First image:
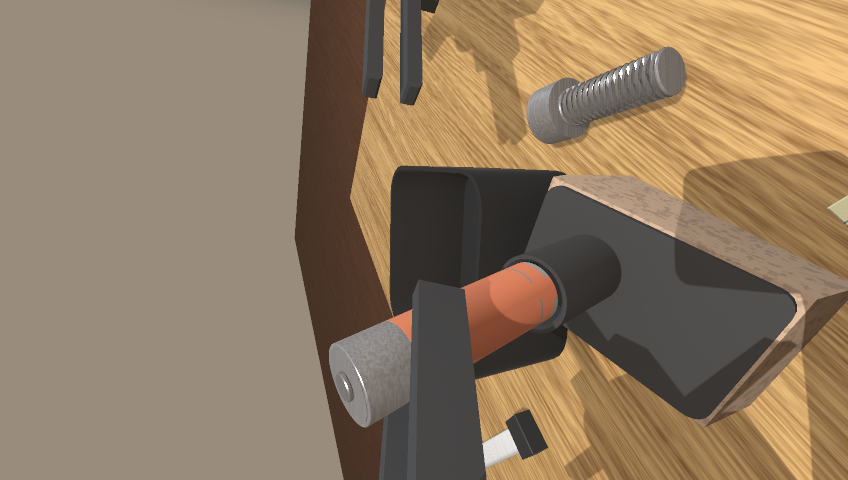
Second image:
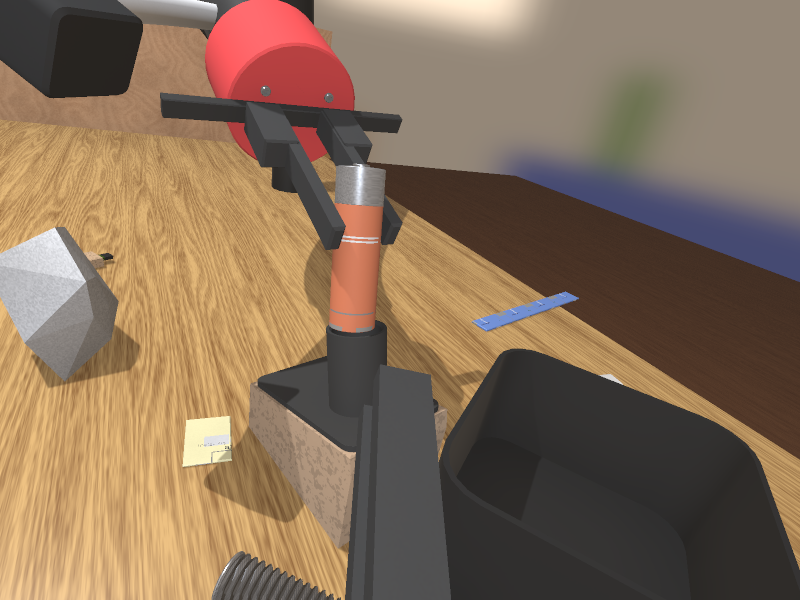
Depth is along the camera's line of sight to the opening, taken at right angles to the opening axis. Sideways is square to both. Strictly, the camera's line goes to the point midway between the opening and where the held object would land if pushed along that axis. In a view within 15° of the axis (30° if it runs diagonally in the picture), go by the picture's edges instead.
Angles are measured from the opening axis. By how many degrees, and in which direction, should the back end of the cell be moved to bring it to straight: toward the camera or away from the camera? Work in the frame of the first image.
5°, toward the camera
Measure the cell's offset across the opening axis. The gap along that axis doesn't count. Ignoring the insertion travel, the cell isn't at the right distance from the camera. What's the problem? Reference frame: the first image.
It's too close to the camera.
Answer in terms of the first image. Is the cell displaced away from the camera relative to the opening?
No
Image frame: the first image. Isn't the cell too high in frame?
Yes
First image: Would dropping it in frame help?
Yes
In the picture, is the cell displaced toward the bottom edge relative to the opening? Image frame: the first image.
No
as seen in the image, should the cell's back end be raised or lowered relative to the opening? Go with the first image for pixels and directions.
it should be raised.
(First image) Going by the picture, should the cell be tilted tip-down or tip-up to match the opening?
tip-down
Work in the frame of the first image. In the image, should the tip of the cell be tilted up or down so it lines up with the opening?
down
